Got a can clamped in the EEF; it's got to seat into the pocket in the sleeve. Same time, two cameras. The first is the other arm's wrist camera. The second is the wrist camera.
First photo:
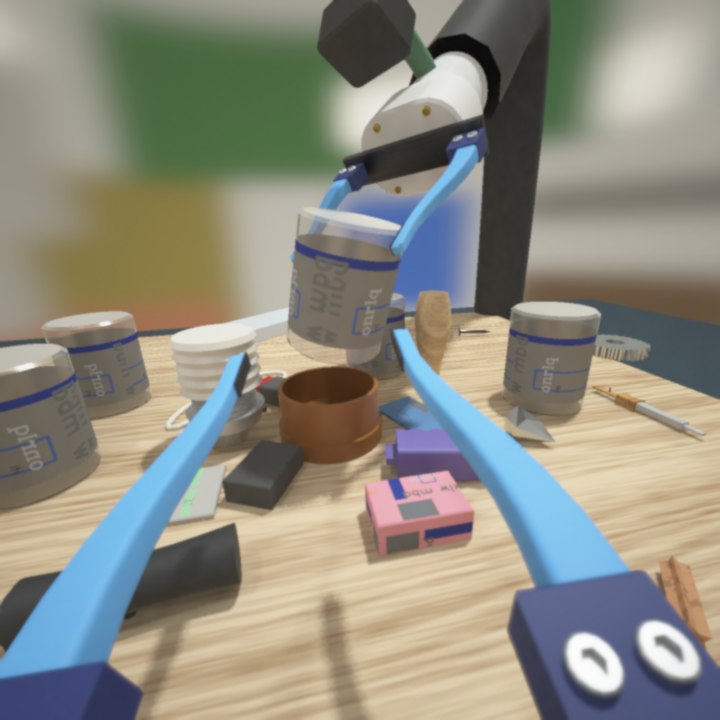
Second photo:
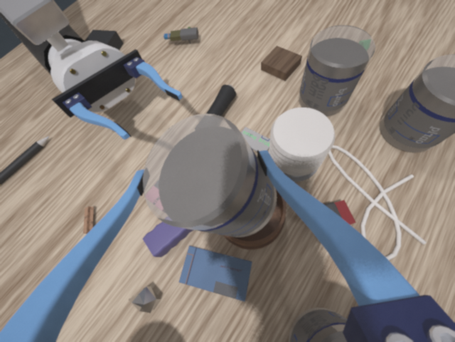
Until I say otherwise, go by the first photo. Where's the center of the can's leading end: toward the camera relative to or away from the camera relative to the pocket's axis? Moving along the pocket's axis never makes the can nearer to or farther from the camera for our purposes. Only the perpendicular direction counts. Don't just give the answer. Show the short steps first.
The first photo: leading end at [333, 343], pocket at [328, 383]
The second photo: leading end at [239, 198], pocket at [248, 205]
Let g be the gap along the axis, d the offset away from the first photo's camera, and s the offset to the right in the first photo
s ≈ 4.4 mm
In the first photo it looks 23.5 mm out along the axis: 0.92 g + 0.39 d = 23.5
In the second photo it looks 6.5 mm out along the axis: 0.25 g - 0.73 d - 0.63 s = 6.5
Solving: g = 27.0 mm, d = -3.5 mm
=> Toward

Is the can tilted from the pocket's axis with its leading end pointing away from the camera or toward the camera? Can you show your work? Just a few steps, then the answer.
If it were straight, the can would be seen about 73° from end-on
It's seen about 65° from end-on
Its rear end leans 73 - 65 = 8° toward the camera, so its leading end points away from the camera
=> Away

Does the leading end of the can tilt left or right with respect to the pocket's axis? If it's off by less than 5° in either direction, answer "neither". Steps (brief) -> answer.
Leading end at [333, 343]
50 mm back along its center line: [347, 259]
If it were straight, that would be at [328, 255]
The difference has a component of 18.4 px right
At about 1.87 px/mm, that's 18.4 / 1.87 = 9.8 mm
Its rear end leans asin(9.8 / 50) = 11° that way, so its leading end points left
=> Left
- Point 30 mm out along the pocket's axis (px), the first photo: [325, 337]
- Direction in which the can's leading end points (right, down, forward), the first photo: [-0.18, 0.87, 0.46]
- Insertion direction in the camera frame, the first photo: [0.03, 0.94, 0.34]
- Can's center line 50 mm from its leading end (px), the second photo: [208, 178]
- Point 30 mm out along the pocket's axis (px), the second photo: [246, 195]
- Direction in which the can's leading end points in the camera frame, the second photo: [0.38, 0.33, 0.87]
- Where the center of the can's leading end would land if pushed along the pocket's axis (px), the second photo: [242, 207]
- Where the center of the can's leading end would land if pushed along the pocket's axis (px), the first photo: [335, 385]
